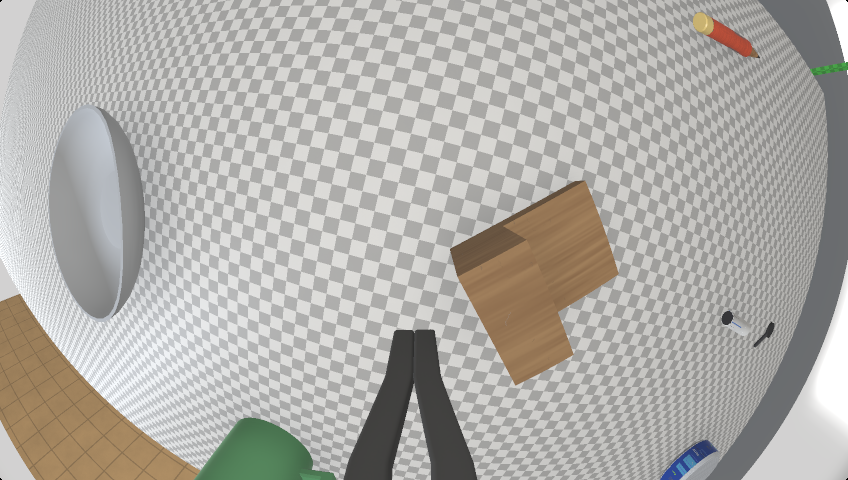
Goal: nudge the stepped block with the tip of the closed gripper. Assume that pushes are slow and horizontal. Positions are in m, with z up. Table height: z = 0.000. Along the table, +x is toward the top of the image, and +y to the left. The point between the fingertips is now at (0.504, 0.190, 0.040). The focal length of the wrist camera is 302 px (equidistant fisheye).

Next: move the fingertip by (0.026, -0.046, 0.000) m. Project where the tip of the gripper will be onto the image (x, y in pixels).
(519, 282)

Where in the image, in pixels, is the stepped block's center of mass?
(526, 282)

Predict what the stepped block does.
It slides, and turns clockwise by about 15° (seen from above).
